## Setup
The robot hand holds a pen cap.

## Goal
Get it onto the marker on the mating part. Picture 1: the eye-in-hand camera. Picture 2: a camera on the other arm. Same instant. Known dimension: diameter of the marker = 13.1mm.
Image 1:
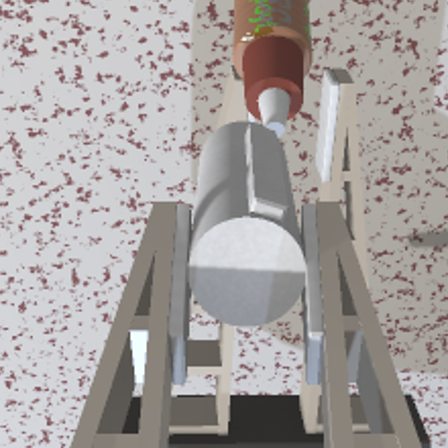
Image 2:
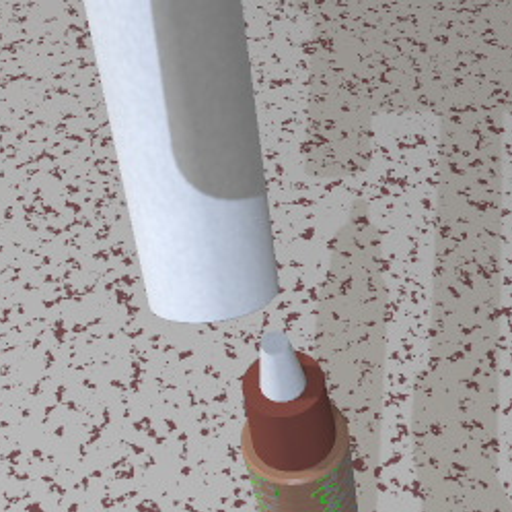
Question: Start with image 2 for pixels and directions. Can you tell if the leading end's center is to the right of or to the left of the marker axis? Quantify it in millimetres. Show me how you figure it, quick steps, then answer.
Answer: Leading end at [214, 296], marker at [274, 342]
Gap along the axis ≈ 10.0 mm
Pushed straight on, it lands at [228, 346]
Its miss has a component of 45.7 px to the left
Scale that way ≈ 7.46 px/mm
Offset = 45.7 / 7.46 = 6.1 mm
Answer: left, 6.1 mm
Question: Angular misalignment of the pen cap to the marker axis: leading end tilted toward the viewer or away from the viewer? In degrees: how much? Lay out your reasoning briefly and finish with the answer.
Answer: If it were straight, the pen cap would be seen about 42° from end-on
It's seen about 67° from end-on
Its tail end leans 67 - 42 = 25° away from the viewer, so its leading end points toward the viewer
Answer: toward, 25 degrees
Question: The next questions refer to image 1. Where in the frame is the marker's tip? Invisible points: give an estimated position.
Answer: [275, 129]
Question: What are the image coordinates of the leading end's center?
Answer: [243, 162]
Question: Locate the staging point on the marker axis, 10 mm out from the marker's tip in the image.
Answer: [276, 163]
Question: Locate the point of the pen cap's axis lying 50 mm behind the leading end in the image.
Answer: [246, 258]
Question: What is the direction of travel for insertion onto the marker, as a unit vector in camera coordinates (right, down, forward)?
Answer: [0.00, -0.68, 0.74]
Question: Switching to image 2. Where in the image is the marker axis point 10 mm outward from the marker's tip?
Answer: [264, 292]
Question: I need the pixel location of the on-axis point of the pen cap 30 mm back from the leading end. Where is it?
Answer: [169, 35]
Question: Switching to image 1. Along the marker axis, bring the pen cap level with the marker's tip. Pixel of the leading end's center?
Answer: [243, 128]
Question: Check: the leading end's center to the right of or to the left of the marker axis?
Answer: left
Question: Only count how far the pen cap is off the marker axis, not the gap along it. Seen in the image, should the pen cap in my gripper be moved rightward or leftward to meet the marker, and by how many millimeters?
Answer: Rightward, 6.2 mm
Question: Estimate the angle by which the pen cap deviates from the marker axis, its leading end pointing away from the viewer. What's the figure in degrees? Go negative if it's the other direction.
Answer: 26
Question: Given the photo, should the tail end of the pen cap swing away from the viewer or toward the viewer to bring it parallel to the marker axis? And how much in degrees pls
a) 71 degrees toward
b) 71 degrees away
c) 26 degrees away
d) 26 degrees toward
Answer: c
